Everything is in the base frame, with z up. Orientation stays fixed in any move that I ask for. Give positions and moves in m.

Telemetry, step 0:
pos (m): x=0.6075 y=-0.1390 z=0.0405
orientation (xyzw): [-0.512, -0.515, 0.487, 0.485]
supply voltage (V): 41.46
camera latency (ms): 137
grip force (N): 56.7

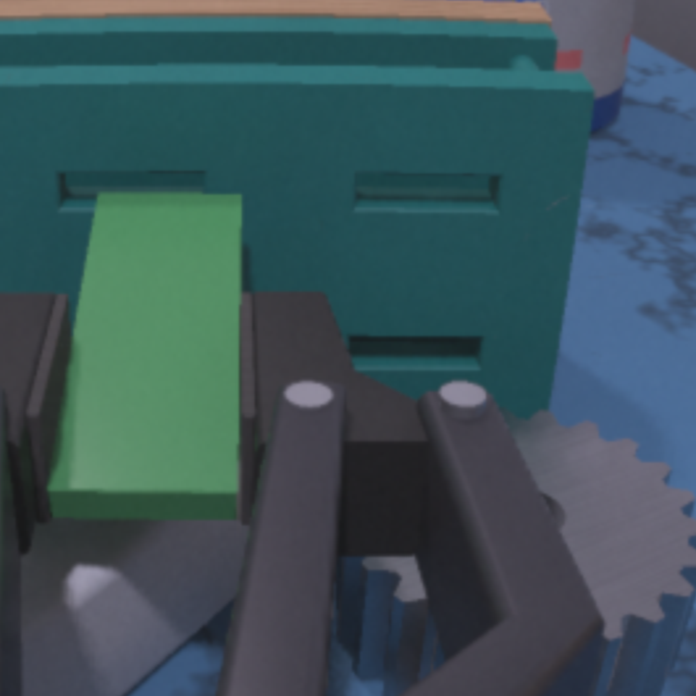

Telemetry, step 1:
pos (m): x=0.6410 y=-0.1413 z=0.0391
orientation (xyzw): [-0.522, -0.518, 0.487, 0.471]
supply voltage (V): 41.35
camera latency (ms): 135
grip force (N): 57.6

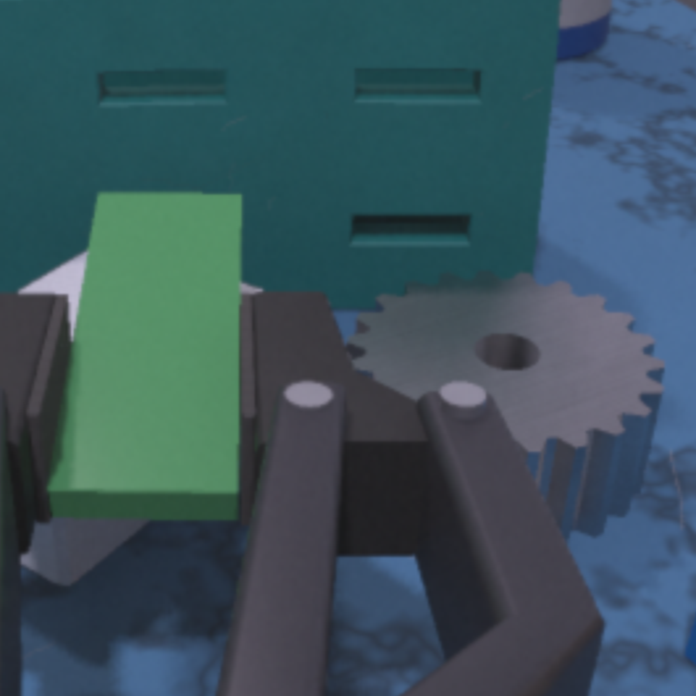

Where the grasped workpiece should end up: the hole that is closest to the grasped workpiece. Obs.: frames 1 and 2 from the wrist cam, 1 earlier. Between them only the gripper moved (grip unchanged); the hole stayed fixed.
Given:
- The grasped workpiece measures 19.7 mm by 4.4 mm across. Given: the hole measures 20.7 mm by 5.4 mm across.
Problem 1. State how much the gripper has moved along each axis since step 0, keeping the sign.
x=0.0335 y=-0.0023 z=-0.0014
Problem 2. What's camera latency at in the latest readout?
135 ms
